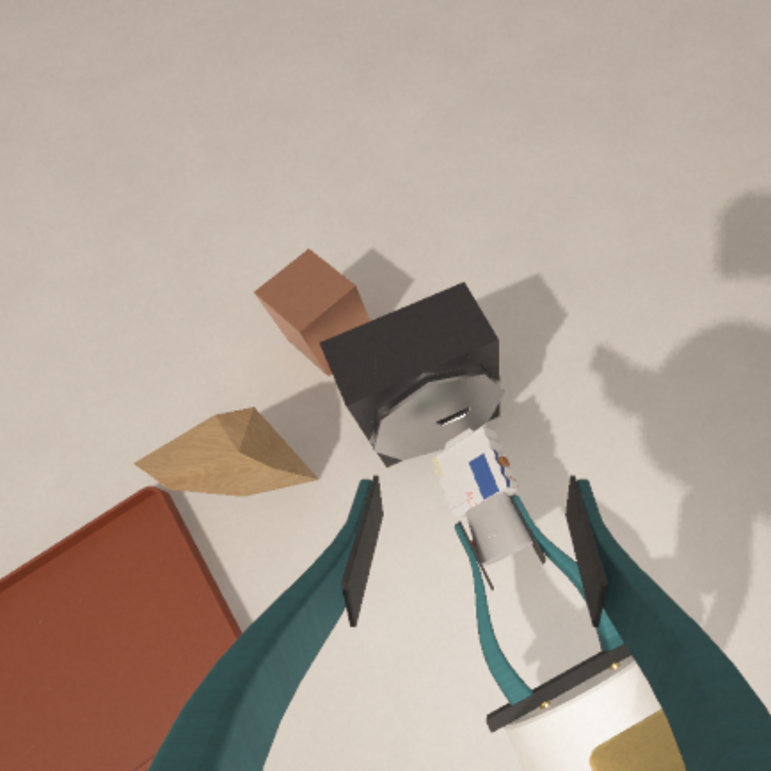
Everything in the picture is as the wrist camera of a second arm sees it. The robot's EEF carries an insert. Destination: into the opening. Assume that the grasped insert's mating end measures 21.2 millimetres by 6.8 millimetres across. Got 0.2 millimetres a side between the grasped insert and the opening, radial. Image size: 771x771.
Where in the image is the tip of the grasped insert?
(459, 436)
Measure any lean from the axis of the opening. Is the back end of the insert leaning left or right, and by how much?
Left, 5°
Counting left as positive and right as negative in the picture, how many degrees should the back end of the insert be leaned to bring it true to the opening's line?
-5°
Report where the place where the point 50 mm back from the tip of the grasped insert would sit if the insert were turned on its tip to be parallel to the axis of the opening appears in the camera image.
(500, 516)
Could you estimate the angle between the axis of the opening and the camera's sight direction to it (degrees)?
64°
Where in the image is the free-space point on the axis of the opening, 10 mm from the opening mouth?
(460, 431)
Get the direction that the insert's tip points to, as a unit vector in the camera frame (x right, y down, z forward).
[-0.35, -0.86, 0.36]
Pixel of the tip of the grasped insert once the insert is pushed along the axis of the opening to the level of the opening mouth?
(450, 418)
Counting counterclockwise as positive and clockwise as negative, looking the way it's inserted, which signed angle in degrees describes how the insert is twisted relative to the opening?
30°
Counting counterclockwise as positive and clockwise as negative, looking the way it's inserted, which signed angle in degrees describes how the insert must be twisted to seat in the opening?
-30°
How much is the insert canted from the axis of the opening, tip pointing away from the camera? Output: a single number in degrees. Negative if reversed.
+1
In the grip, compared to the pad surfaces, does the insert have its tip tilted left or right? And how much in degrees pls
right, 6°
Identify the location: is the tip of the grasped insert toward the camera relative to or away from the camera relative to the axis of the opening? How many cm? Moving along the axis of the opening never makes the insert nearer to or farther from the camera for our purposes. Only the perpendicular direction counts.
Unclear from this view: probably between 0.60 cm toward and 0.40 cm away. A closer look or another angle would help.
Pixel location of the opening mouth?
(453, 417)
